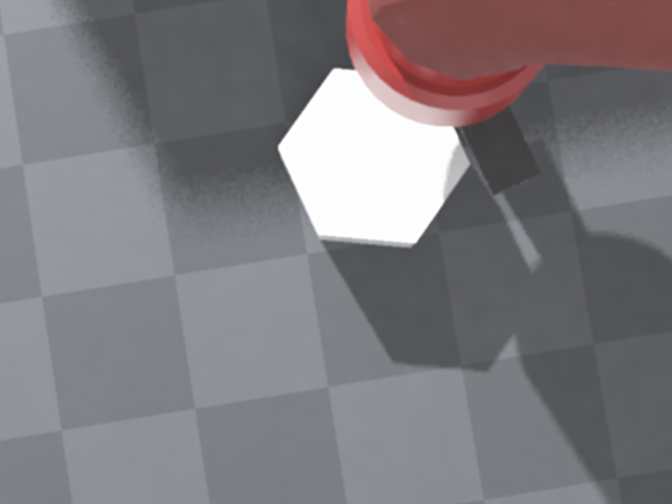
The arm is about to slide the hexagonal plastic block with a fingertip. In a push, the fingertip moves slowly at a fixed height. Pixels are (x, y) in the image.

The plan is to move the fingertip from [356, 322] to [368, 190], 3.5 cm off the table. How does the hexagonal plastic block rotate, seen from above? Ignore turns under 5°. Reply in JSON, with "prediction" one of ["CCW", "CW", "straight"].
{"prediction": "straight"}
